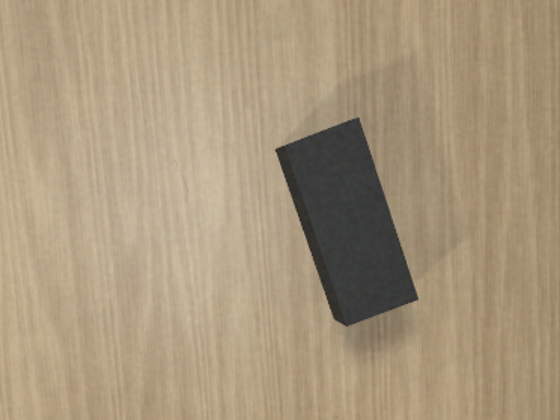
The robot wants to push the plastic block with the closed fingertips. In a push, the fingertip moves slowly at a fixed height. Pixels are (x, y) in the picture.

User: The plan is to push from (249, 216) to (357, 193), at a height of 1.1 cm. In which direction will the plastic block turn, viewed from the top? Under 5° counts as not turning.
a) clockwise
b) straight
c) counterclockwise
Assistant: a
